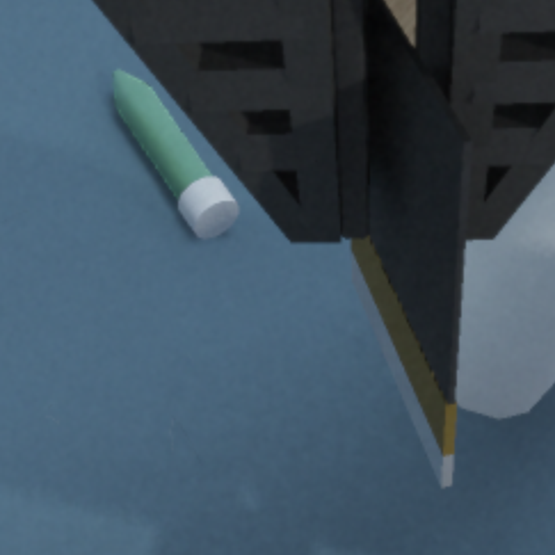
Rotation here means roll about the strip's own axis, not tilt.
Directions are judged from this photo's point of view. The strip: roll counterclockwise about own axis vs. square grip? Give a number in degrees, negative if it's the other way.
16.9
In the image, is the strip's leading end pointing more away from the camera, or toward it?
Away
